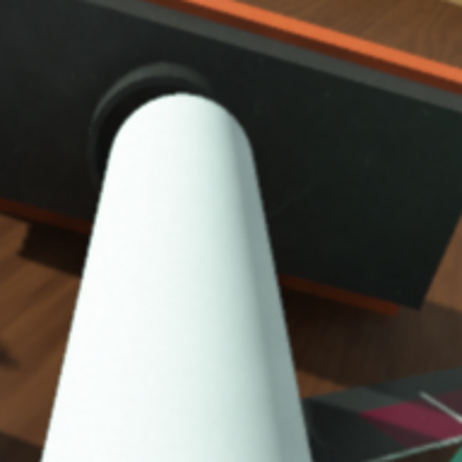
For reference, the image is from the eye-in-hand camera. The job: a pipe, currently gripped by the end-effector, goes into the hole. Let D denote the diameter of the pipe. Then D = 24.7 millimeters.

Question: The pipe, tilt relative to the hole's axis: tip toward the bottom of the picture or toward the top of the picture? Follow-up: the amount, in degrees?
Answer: 0°

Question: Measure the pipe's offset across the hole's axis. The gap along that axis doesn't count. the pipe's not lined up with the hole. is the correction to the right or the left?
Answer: to the left

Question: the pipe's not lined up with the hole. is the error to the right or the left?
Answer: to the right

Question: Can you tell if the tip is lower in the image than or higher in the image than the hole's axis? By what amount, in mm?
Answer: Higher, 2 mm

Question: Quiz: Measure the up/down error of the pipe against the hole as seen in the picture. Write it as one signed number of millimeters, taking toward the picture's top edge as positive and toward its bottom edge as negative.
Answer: +2 mm
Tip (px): (181, 170)
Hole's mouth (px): (162, 156)
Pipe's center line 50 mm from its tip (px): (179, 273)
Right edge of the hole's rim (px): (229, 156)
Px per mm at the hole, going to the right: 5.3
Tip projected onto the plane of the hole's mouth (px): (180, 145)
